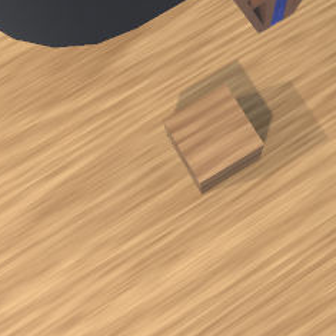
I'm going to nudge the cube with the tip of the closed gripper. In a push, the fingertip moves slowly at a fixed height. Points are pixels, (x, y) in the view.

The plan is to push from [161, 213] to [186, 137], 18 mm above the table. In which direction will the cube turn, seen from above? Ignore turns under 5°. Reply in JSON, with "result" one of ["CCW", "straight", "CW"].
{"result": "CW"}

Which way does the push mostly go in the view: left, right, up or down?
up
